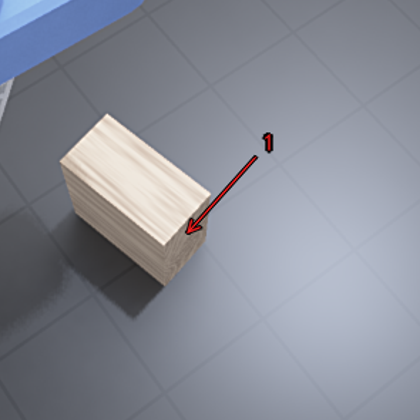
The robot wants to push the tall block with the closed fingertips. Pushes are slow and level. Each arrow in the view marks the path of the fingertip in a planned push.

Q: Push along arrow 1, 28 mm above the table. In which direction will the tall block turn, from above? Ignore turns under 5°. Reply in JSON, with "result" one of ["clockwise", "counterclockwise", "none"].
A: {"result": "clockwise"}
